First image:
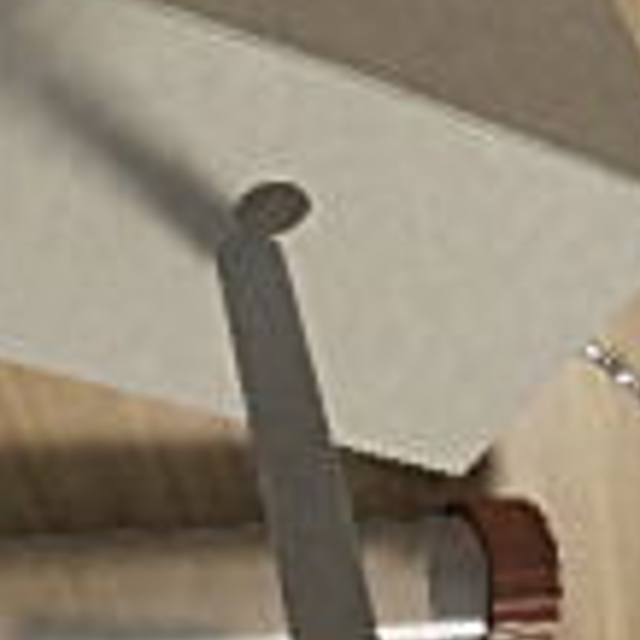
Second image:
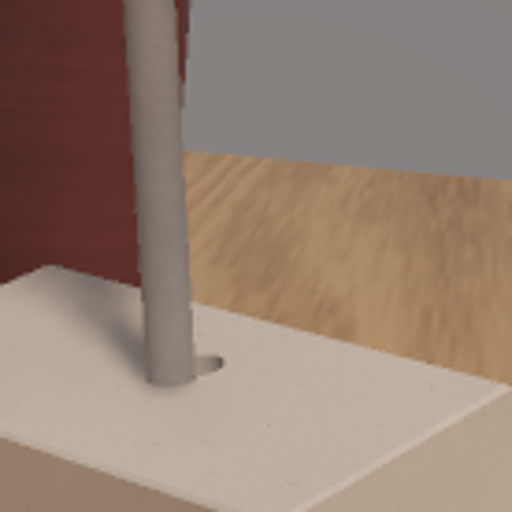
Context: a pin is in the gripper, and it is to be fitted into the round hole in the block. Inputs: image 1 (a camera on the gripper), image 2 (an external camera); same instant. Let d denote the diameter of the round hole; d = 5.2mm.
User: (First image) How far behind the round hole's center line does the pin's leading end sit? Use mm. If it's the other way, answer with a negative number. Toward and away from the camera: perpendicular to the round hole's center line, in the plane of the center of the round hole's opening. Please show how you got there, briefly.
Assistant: The first image: tip at (250, 261), round hole at (273, 208)
The second image: tip at (171, 379), round hole at (200, 365)
Let g be the gap along the axis, d the offset away from the first image's camera, and s the offset to the right in the first image
s ≈ -2.2 mm
In the first image it looks 3.4 mm out along the axis: 0.7 g + 0.71 d + 0.01 s = 3.4
In the second image it looks -1.0 mm out along the axis: 0.92 g - 0.39 d - 0.09 s = -1.0
Solving: g = 0.5 mm, d = 4.3 mm
Final answer: +4.3
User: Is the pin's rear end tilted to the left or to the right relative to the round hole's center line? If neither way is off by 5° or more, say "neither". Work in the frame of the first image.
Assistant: neither
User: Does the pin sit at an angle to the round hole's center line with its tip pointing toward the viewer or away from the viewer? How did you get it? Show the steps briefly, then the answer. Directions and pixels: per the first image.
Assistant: Tip at (250, 261)
30 mm back along its center line: (324, 590)
If it were straight, that would be at (304, 630)
The difference has a component of 32.1 px toward the viewer
At about 8.73 px/mm, that's 32.1 / 8.73 = 3.7 mm
Its rear end leans asin(3.7 / 30) = 7° that way, so its tip points away from the viewer
Final answer: Away
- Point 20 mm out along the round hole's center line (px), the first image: (313, 439)
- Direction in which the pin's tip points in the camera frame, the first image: [-0.04, -0.68, 0.73]
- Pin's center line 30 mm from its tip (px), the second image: (154, 89)
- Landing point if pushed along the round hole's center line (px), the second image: (171, 383)
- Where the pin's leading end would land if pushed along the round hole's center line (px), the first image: (249, 256)
